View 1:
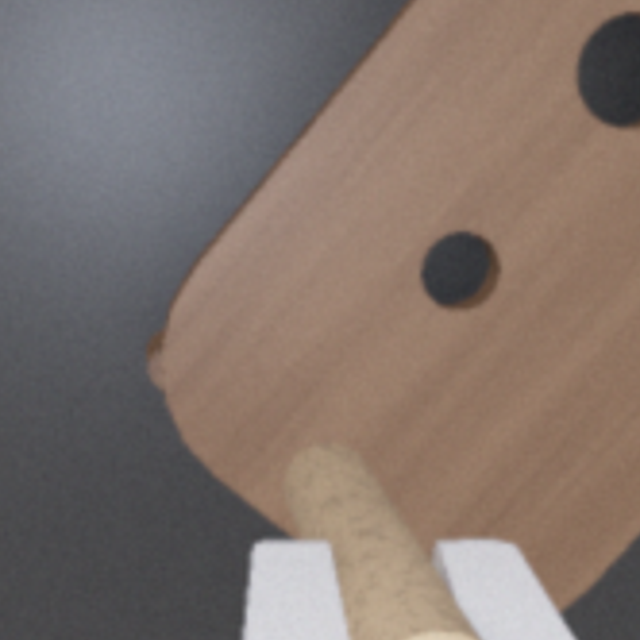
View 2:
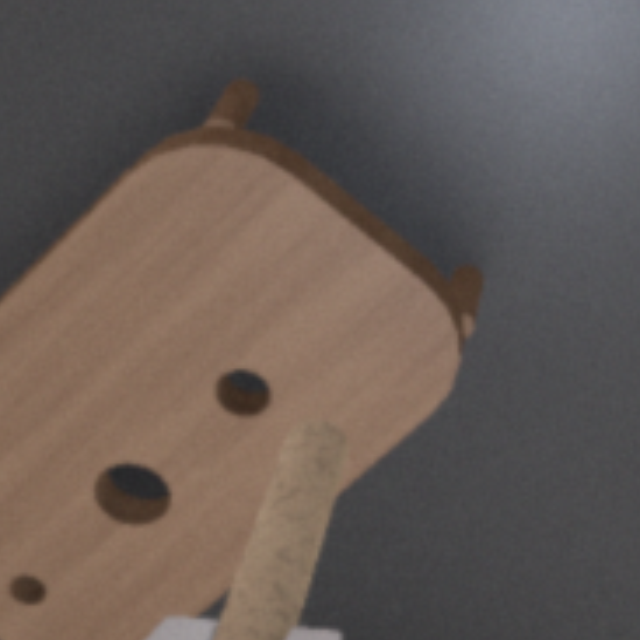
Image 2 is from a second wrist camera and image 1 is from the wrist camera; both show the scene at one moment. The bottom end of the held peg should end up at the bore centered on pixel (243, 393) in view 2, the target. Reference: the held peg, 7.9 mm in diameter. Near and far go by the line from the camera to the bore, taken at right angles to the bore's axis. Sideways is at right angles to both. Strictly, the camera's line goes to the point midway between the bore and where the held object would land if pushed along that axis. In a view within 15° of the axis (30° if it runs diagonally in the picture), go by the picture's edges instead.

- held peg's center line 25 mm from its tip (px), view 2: [261, 615]
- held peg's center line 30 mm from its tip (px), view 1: [383, 591]
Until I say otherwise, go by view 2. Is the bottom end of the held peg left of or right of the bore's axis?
right
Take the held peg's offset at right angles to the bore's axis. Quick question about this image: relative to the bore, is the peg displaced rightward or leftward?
It's displaced rightward.
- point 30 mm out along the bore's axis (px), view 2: [171, 562]
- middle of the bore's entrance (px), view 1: [460, 271]
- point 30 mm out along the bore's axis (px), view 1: [538, 314]
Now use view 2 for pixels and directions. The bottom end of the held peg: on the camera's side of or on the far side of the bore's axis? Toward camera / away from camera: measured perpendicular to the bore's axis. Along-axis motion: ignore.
camera's side
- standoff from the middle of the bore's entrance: 25.5 mm
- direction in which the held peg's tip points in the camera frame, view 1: [-0.01, -0.24, 0.97]
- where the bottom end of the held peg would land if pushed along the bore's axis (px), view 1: [294, 423]
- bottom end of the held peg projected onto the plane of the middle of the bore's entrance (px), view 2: [362, 310]
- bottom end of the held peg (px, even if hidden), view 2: [318, 443]
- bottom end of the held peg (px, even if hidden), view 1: [326, 484]
